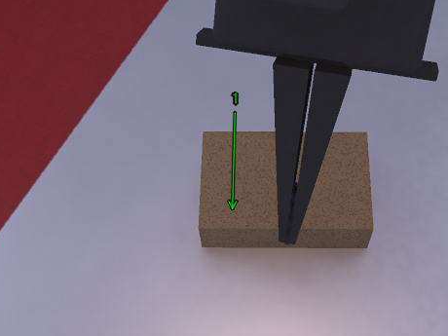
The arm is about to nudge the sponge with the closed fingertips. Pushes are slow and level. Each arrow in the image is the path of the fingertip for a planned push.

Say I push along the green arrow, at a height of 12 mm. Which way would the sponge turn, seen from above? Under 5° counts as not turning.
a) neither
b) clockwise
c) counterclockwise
c
